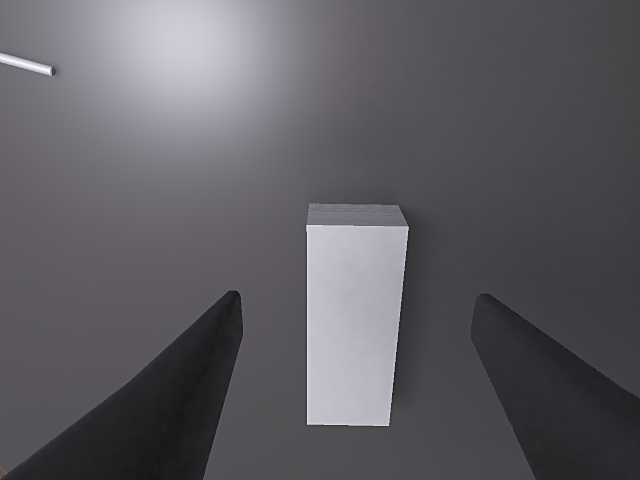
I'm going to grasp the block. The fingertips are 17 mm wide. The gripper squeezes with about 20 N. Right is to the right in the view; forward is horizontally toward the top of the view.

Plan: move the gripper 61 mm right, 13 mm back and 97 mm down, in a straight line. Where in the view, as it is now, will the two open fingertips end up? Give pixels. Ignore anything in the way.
(394, 234) and (529, 235)

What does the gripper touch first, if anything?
The block

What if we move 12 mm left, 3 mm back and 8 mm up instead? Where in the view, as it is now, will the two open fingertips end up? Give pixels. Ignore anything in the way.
(197, 335) and (439, 339)

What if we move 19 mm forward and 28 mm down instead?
(252, 223) and (454, 225)
